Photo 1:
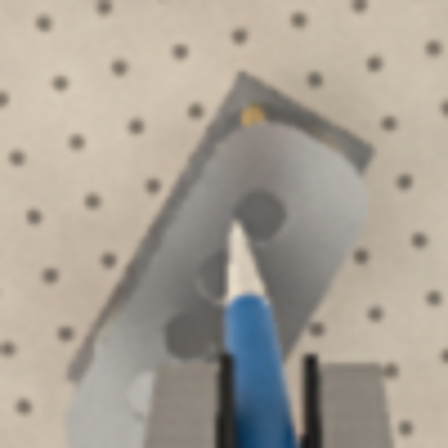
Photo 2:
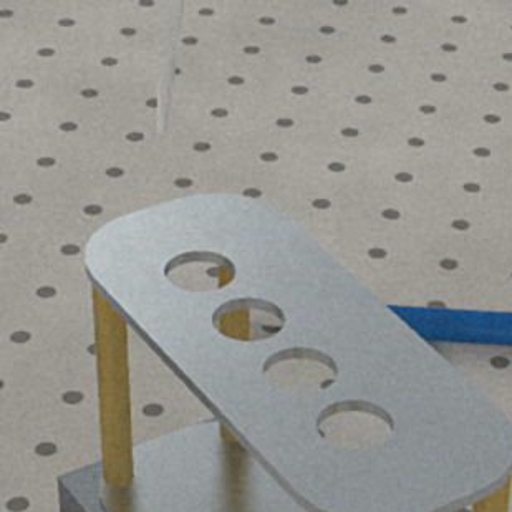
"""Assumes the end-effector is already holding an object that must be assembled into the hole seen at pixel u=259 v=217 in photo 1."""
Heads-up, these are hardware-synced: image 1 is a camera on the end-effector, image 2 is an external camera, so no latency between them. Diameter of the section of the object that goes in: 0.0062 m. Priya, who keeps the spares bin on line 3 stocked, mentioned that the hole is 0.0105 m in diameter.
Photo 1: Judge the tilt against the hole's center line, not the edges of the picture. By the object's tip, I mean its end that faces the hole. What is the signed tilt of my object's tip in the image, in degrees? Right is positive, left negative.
-2°
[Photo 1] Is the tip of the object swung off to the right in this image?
No.
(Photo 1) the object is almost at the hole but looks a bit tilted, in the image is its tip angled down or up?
its tip is angled up.
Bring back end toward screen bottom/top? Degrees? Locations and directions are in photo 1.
Toward screen top, 5°
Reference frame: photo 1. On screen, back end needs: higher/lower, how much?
Higher, 5°
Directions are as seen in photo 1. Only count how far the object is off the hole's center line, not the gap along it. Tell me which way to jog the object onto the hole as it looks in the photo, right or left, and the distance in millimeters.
Right, 4.5 millimeters
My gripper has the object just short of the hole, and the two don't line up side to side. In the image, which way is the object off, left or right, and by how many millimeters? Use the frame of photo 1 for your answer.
Left, 4.5 mm
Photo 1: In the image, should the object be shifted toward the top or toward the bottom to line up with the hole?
Toward the bottom
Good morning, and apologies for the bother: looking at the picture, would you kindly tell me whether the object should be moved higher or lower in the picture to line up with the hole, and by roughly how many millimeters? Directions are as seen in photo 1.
Lower, by 3.1 mm
